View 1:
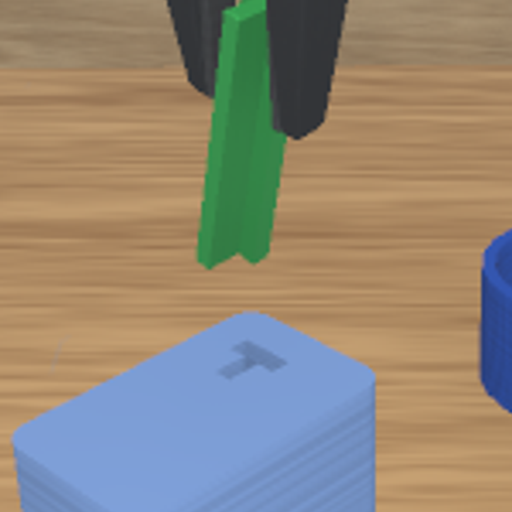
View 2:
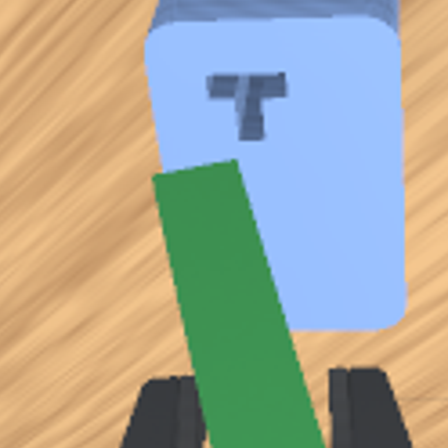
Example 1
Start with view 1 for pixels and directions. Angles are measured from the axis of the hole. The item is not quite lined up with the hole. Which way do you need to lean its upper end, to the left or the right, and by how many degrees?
To the left, 8°
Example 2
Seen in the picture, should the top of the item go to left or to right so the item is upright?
left
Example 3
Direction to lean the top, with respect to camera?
Away from the camera.
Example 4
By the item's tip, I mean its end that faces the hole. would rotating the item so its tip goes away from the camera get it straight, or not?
no
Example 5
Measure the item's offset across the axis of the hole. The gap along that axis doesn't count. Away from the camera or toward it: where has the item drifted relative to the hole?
Away from it
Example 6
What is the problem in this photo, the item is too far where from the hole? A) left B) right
A
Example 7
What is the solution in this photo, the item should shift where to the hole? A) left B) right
B
